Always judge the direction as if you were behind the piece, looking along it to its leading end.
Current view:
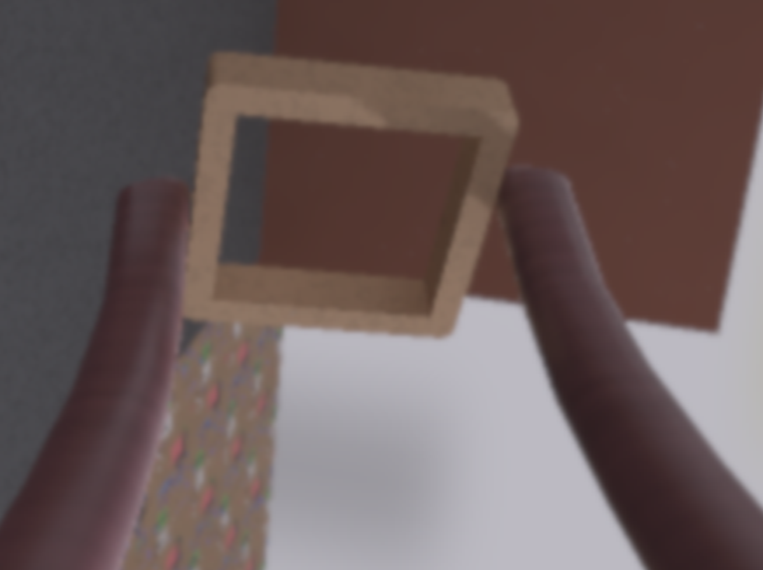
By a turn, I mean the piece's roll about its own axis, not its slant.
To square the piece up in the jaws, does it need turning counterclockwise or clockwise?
counterclockwise
